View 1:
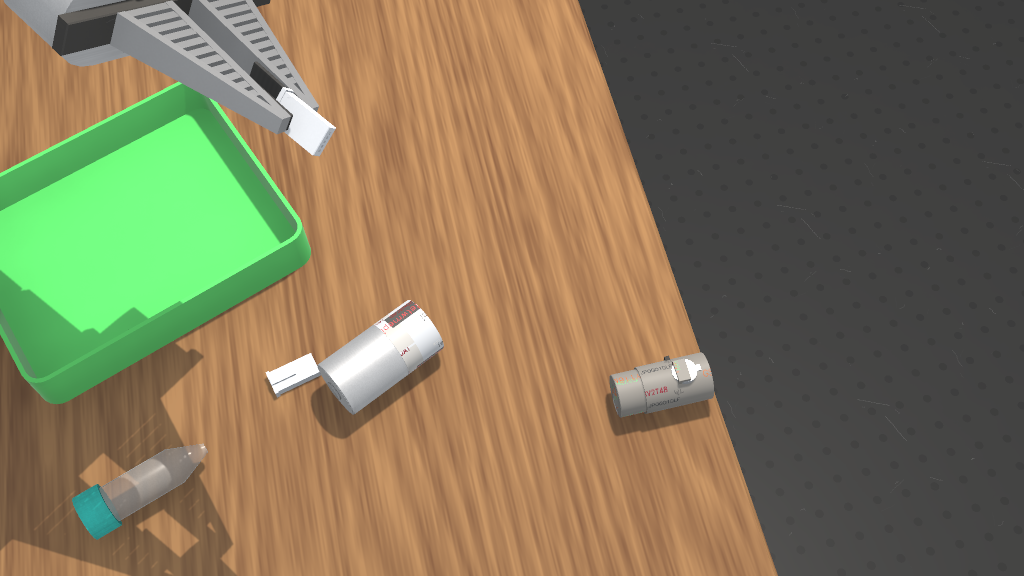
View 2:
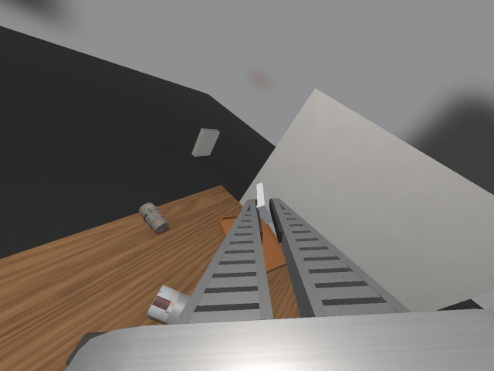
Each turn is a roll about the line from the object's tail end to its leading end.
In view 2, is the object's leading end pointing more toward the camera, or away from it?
away

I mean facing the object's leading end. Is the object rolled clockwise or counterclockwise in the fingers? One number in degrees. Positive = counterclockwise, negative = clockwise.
-23

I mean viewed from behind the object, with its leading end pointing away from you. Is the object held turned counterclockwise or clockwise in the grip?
counterclockwise
